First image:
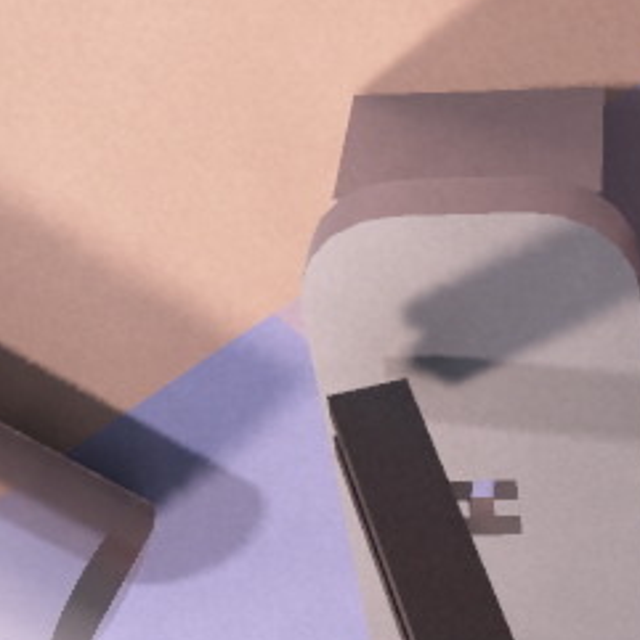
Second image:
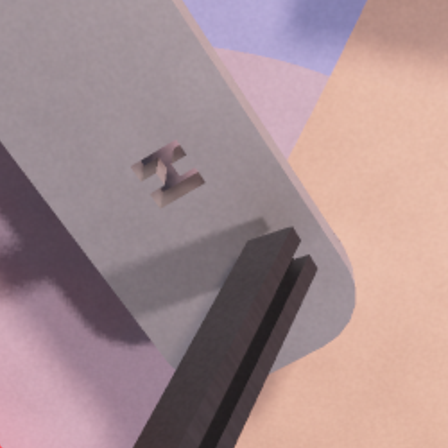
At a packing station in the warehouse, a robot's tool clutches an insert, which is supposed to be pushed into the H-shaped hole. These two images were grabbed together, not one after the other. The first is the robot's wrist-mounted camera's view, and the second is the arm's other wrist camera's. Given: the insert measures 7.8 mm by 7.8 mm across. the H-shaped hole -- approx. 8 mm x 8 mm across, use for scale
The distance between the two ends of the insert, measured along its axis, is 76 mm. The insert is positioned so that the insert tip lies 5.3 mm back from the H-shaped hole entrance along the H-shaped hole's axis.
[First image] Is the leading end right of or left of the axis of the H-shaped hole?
Left
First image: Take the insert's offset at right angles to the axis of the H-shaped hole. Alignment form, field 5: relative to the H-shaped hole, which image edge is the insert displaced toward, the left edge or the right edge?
Left edge
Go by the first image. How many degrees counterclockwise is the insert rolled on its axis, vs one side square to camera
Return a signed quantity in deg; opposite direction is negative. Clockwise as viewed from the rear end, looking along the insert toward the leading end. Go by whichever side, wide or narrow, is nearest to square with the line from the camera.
-10
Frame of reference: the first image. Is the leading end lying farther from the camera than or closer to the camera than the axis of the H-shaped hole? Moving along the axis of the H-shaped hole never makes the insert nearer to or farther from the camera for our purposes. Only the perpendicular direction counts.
Closer
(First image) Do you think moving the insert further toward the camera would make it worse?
Yes
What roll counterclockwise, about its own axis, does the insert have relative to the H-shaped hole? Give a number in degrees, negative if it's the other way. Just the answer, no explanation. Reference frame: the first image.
-2
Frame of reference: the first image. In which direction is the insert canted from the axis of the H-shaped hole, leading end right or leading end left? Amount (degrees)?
Left, 20°
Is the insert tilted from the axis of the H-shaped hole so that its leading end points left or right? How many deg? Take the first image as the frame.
Left, 20°
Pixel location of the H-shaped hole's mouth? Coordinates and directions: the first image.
(481, 508)
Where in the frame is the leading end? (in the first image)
(370, 417)
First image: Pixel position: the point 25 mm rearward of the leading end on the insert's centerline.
(439, 596)
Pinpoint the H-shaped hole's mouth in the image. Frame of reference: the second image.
(168, 174)
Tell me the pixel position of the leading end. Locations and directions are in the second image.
(282, 254)
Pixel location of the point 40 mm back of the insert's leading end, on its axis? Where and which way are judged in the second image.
(189, 437)
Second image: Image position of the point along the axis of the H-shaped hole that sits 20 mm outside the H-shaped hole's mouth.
(159, 235)
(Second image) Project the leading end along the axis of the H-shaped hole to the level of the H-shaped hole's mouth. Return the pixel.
(281, 238)
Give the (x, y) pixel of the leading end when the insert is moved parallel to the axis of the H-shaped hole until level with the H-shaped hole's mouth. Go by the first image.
(376, 382)
